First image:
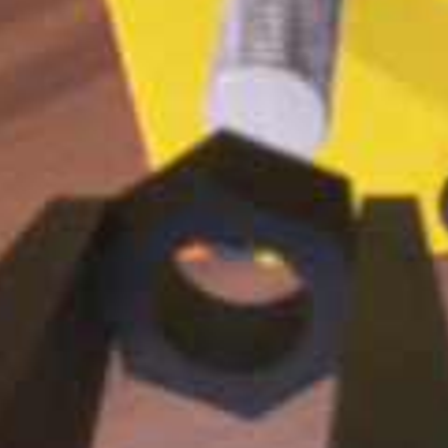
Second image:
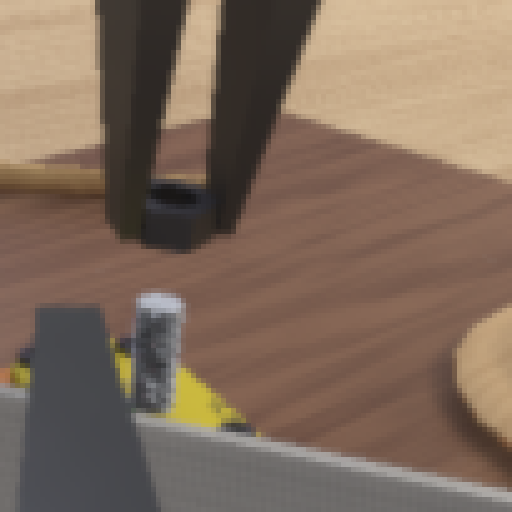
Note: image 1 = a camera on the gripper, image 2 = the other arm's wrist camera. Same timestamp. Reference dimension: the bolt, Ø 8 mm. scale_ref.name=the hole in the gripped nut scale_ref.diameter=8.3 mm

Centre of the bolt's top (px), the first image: (266, 118)
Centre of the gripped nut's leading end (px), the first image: (245, 241)
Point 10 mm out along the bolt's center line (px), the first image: (250, 221)
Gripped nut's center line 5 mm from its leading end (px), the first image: (234, 290)
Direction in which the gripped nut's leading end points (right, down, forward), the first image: [0.01, -0.54, 0.84]
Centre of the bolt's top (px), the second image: (160, 302)
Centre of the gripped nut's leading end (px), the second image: (167, 234)
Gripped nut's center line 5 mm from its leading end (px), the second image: (171, 206)
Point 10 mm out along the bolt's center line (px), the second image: (165, 244)
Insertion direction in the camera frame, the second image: [-0.08, 0.91, 0.41]
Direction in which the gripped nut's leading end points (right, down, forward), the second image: [-0.13, 0.85, 0.51]
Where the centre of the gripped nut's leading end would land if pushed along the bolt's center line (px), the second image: (160, 302)
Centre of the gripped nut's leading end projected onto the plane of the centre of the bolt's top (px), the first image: (264, 117)
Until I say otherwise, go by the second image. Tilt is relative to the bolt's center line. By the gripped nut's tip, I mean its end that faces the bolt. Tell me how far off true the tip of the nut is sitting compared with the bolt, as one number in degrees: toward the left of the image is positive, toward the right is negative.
3°
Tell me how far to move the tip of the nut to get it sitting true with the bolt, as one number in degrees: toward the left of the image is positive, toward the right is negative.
-3°
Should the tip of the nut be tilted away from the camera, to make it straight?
No
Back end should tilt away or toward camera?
away
